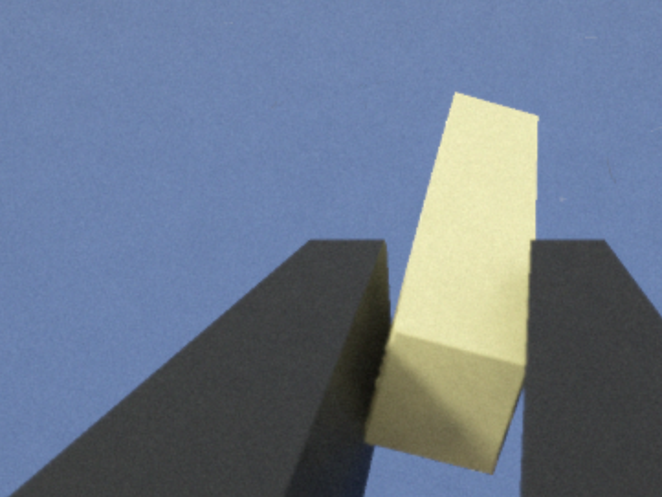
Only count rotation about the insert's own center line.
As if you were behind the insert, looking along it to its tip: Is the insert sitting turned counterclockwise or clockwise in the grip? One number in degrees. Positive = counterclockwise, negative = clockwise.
-17
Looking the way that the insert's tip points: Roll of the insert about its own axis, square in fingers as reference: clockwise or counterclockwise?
clockwise
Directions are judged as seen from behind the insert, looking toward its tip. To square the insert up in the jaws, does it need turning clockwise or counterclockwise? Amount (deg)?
counterclockwise, 17 degrees
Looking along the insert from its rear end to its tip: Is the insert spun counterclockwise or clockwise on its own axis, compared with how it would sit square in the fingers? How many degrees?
clockwise, 17 degrees
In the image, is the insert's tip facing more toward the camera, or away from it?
away
